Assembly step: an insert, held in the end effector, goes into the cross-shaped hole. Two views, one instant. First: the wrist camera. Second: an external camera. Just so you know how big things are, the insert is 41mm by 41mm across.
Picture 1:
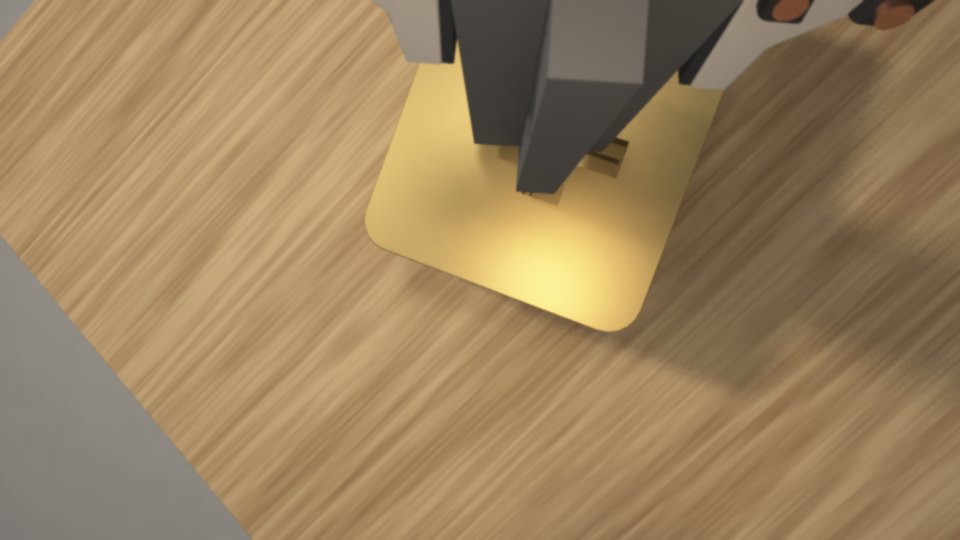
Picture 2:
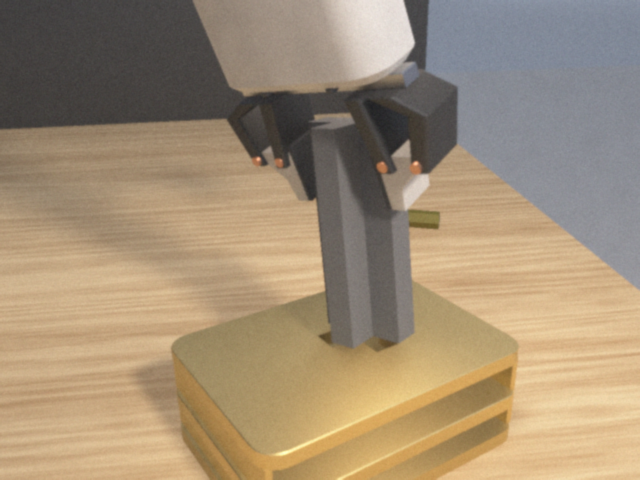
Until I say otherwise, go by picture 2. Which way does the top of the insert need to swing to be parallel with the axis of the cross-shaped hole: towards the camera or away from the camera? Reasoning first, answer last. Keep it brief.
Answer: If it were straight, the insert would be seen about 59° from end-on
It's seen about 64° from end-on
Its top leans 64 - 59 = 5° away from the camera, so its bottom points towards the camera
So: towards
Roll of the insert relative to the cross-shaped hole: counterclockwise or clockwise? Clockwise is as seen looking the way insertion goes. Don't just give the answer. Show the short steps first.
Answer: Across its bottom, its midline runs from [336, 318] to [407, 338]
Matched to the cross-shaped hole, that would run from [345, 314] to [398, 342]
So it's rolled about 16° counterclockwise
So: counterclockwise
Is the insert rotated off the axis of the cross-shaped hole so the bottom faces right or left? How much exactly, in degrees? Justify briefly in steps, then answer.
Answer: Bottom at [370, 327]
50 mm back along its center line: [362, 225]
If it were straight, that would be at [371, 228]
The difference has a component of 9.6 px left
At about 2.29 px/mm, that's 9.6 / 2.29 = 4.2 mm
Its top leans asin(4.2 / 50) = 5° that way, so its bottom points right
So: right, 5 degrees
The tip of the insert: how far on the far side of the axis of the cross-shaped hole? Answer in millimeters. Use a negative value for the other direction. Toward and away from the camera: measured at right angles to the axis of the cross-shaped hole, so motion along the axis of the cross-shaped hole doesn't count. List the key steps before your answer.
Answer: Picture 2: bottom at [370, 327], cross-shaped hole at [360, 328]
Picture 1: bottom at [539, 128], cross-shaped hole at [561, 140]
Let g be the gap along the axis, d the offset away from picture 2's camera, and s the offset to the right in picture 2
s ≈ 4.4 mm
In picture 2 it looks 0.4 mm out along the axis: 0.86 g + 0.51 d = 0.4
In picture 1 it looks 3.4 mm out along the axis: 0.27 g - 0.78 d - 0.56 s = 3.4
Solving: g = 4.1 mm, d = -6.1 mm
So: -6.1
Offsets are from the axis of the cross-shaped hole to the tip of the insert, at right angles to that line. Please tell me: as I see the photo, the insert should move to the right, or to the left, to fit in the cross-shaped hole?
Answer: To the left
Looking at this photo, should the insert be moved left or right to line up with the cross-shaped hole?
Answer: It should be moved left.
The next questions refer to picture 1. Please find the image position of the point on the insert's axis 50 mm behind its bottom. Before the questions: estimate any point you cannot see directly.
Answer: [559, 65]
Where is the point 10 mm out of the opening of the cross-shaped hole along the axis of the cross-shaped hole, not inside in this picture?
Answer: [561, 130]
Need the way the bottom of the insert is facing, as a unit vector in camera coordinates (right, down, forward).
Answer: [0.02, -0.01, 1.00]
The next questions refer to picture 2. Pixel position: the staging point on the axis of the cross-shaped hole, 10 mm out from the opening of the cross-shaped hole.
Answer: [360, 310]
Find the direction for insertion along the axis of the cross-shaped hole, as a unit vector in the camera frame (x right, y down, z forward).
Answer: [0.02, 0.92, 0.40]
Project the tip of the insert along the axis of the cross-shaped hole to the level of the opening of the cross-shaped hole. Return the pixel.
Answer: [370, 335]
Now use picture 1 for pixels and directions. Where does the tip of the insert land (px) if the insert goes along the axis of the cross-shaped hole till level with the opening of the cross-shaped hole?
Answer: [539, 132]
